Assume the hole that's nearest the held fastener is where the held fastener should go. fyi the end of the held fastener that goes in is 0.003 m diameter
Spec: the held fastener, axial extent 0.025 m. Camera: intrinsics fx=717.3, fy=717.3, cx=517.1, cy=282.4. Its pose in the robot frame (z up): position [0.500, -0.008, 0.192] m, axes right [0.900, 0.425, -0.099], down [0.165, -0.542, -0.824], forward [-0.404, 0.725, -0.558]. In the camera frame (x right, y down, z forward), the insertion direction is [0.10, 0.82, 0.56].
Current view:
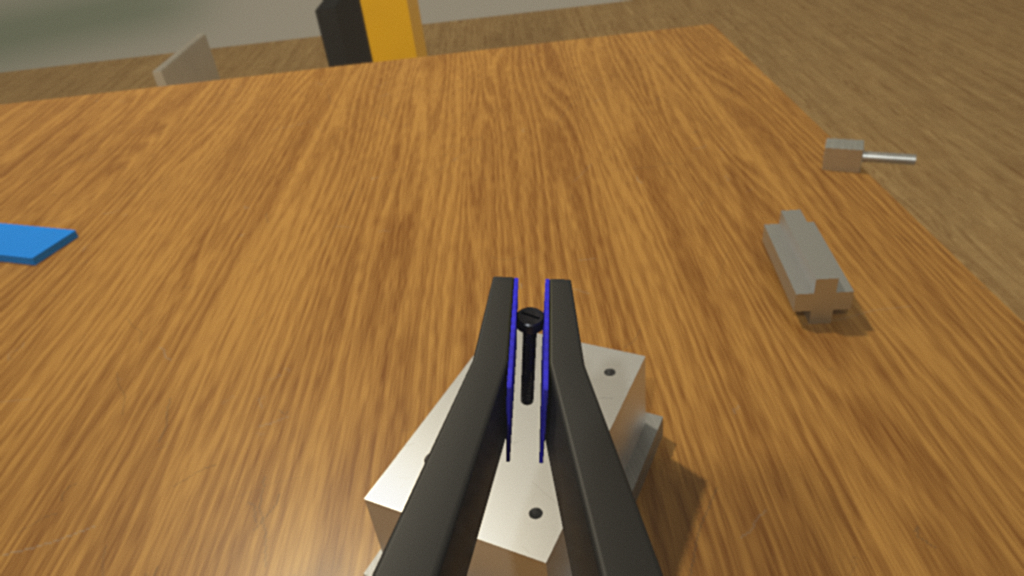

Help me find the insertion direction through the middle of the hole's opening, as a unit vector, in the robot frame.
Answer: [0.00, 0.00, -1.00]
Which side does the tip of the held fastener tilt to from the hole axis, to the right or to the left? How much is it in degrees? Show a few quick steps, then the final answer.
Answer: Tip at [527, 400]
20 mm back along its center line: [529, 335]
If it were straight, that would be at [518, 329]
The difference has a component of 10.7 px to the right
At about 4.91 px/mm, that's 10.7 / 4.91 = 2.2 mm
Its top leans asin(2.2 / 20) = 6° that way, so its tip points to the left
Answer: 6° left
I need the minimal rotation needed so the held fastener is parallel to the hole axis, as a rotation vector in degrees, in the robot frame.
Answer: [-2, -8, 0]
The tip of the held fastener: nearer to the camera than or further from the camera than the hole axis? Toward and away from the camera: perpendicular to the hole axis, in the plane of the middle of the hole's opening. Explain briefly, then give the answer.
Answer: Tip at [527, 400], hole at [535, 513]
Gap along the axis ≈ 40.2 mm
Pushed straight in, it lands at [541, 517]
Its miss has a component of 5.3 px nearer to the camera
Scale that way ≈ 3.28 px/mm
Offset = 5.3 / 3.28 = 1.6 mm
Answer: Nearer
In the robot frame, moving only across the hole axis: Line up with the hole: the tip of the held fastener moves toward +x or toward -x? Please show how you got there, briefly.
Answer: Move to the right ≈ -1.3 mm, along [0.87, 0.50, 0.00]
Move further from the camera ≈ 1.6 mm, along [-0.50, 0.87, 0.00]
x: -1.3 × 0.87 + 1.6 × -0.5 = -1.9 mm
Answer: -x
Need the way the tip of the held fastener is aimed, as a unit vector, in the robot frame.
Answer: [-0.15, 0.04, -0.99]
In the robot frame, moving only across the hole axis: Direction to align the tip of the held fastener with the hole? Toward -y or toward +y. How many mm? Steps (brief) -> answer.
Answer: Move to the right ≈ -1.3 mm, along [0.87, 0.50, 0.00]
Move further from the camera ≈ 1.6 mm, along [-0.50, 0.87, 0.00]
y: -1.3 × 0.5 + 1.6 × 0.87 = 0.7 mm
Answer: 0.7 mm +y
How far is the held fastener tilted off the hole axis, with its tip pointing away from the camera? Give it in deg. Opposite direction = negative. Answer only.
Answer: 6
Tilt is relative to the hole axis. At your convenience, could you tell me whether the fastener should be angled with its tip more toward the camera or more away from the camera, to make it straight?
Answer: Toward
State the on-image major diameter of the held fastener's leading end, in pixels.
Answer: 13
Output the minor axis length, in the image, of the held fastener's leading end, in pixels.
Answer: 10
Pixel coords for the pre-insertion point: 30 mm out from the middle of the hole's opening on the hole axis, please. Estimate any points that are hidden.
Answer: [524, 429]
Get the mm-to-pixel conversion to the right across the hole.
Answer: 3.9
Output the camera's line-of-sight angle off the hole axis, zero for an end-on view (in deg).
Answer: 38
